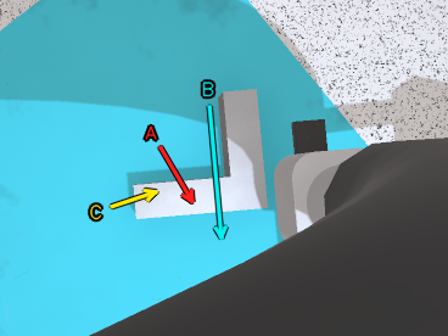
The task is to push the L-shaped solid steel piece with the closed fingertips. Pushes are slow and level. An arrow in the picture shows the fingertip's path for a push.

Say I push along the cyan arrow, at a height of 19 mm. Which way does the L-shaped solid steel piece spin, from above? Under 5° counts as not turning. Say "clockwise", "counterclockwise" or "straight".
straight
